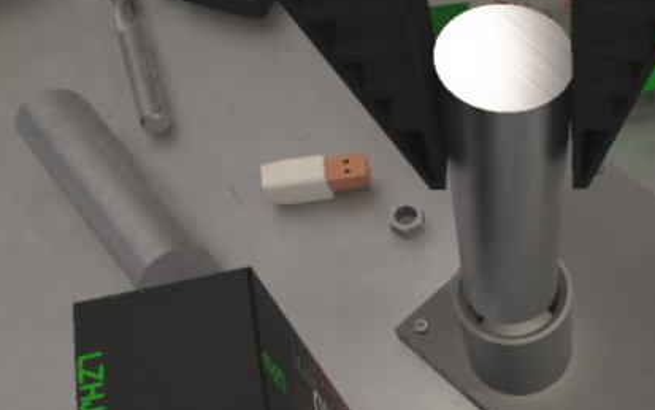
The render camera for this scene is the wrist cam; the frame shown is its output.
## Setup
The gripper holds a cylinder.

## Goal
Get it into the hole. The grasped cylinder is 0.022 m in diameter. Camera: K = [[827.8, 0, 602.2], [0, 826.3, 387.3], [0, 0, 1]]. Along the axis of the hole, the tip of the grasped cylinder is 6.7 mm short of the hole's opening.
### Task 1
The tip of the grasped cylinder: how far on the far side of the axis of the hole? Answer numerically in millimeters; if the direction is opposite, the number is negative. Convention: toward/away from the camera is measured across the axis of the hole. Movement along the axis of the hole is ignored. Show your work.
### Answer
Bottom at [510, 282], hole at [512, 290]
Gap along the axis ≈ 6.7 mm
Pushed straight in, it lands at [512, 296]
Its miss has a component of 6.0 px towards the camera
Scale that way ≈ 3.61 px/mm
Offset = 6.0 / 3.61 = 1.7 mm
=> -1.7
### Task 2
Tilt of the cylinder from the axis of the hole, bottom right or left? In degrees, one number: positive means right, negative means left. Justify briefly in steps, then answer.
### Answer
Bottom at [510, 282]
50 mm back along its center line: [507, 143]
If it were straight, that would be at [491, 144]
The difference has a component of 15.9 px right
At about 5.59 px/mm, that's 15.9 / 5.59 = 2.8 mm
Its top leans asin(2.8 / 50) = 3° that way, so its bottom points left
=> -3
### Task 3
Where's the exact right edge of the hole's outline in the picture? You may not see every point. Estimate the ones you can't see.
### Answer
[558, 284]
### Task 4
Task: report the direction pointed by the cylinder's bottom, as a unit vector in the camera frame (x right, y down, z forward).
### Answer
[-0.09, 0.39, 0.92]
